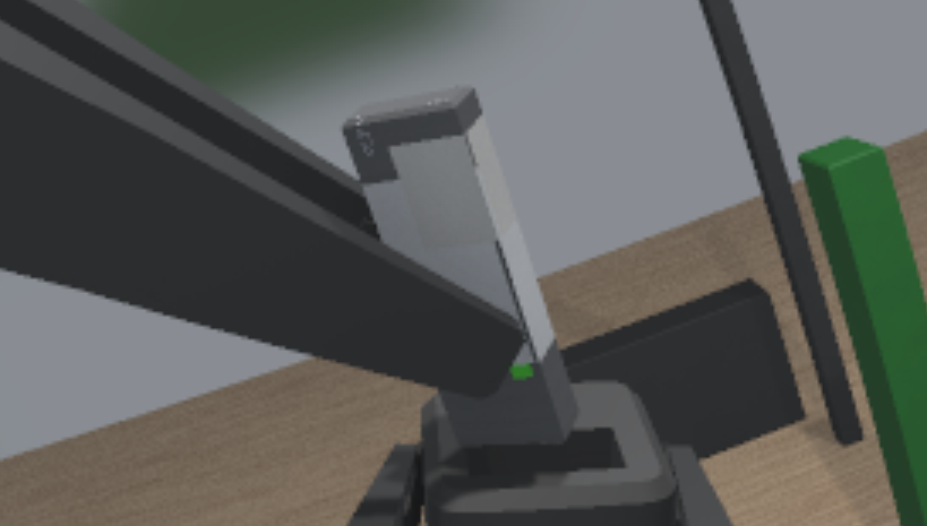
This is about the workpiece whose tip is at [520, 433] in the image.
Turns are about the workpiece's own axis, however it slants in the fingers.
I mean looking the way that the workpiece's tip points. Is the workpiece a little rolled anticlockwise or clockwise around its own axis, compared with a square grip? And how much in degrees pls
Clockwise, 27°
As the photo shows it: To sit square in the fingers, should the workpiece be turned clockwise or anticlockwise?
Anticlockwise
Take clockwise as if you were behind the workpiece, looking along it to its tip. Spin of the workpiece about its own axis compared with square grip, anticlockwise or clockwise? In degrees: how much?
Clockwise, 27°
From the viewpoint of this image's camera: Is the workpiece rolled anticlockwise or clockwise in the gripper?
Clockwise
